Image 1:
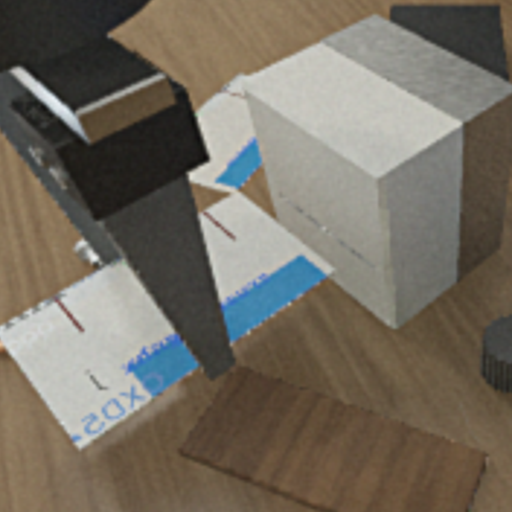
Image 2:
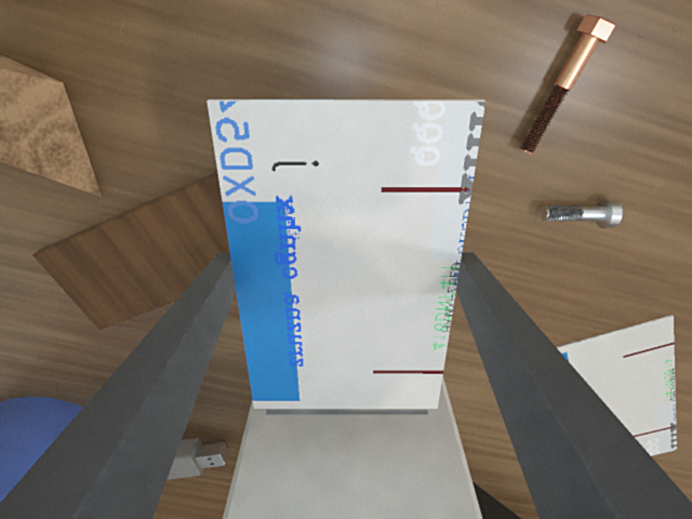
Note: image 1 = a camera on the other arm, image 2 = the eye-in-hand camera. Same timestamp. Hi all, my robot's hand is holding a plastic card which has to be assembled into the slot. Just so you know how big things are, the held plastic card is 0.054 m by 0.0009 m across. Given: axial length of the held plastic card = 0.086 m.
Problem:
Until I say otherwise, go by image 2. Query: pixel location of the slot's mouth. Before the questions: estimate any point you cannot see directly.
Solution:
(346, 412)
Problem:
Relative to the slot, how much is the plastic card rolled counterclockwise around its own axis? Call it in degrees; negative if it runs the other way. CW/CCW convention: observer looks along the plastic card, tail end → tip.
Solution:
0
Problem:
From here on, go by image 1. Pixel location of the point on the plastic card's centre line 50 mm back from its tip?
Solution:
(152, 312)
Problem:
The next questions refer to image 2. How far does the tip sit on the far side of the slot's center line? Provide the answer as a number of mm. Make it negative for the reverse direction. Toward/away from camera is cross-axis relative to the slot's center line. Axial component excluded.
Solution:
-12.4
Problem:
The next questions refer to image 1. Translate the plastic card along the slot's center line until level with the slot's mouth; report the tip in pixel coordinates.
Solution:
(321, 205)
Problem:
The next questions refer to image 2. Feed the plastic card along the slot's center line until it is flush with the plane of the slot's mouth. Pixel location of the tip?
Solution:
(345, 443)
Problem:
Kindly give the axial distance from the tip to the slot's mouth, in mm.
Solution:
16.1 mm
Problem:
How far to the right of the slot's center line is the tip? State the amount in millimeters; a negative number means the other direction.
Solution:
-0.2
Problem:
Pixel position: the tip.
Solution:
(345, 408)
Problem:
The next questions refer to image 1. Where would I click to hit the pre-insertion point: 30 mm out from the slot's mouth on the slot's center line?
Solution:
(258, 274)
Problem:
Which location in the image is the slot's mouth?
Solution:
(326, 230)
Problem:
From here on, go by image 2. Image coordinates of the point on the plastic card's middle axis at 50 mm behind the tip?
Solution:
(346, 260)
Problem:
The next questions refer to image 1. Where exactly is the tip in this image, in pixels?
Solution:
(285, 229)
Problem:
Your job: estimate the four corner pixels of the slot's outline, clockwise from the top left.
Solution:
(279, 193), (376, 267), (376, 271), (281, 197)
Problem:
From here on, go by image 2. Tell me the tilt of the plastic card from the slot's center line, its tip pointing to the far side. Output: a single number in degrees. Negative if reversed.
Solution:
0
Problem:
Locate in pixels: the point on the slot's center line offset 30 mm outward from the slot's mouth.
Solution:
(346, 343)
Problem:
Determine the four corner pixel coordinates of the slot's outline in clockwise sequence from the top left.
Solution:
(266, 409), (426, 409), (427, 414), (265, 414)
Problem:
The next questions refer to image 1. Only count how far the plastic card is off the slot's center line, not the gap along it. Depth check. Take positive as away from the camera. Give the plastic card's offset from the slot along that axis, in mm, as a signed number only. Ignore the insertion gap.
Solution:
-9.4
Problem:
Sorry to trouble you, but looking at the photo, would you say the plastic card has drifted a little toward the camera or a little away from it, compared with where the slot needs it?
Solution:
toward
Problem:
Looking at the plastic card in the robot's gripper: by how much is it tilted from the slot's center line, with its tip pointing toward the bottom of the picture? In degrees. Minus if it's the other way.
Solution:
0
